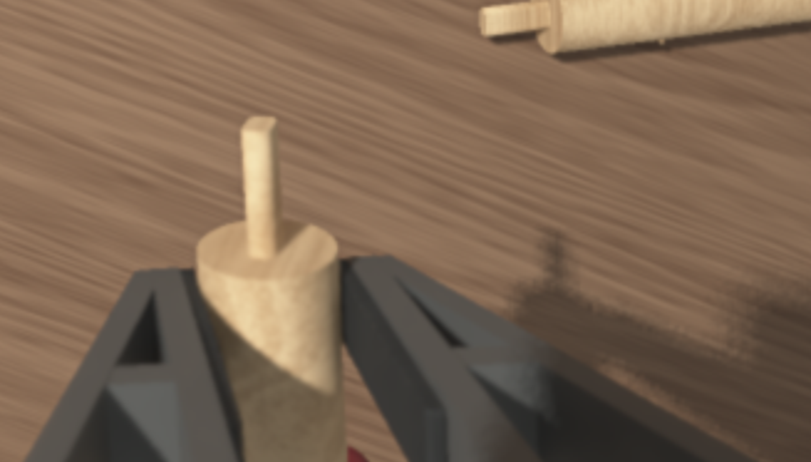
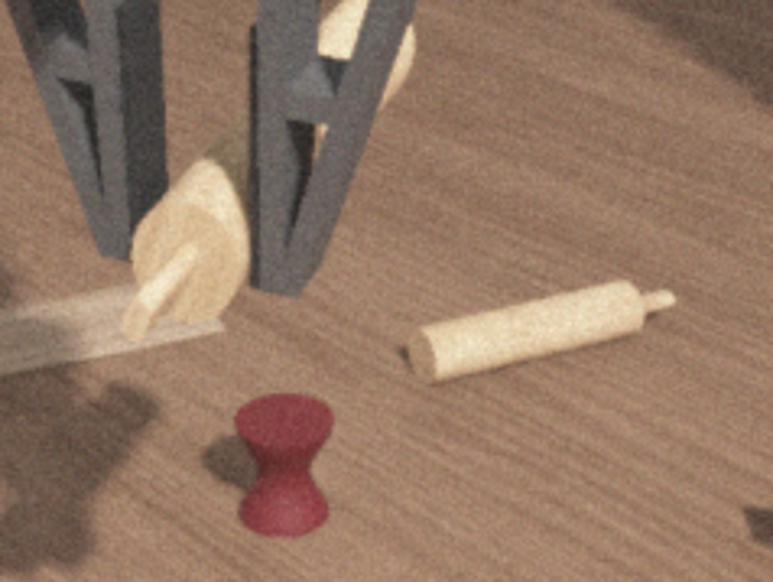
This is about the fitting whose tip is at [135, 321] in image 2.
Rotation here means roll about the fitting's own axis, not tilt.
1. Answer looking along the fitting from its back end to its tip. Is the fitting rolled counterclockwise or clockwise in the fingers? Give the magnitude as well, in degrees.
21° counterclockwise

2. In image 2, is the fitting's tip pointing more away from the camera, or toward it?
toward

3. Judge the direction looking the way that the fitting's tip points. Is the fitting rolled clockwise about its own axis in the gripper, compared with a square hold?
no

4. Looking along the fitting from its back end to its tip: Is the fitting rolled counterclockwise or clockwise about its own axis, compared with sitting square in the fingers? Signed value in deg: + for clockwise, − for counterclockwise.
-21
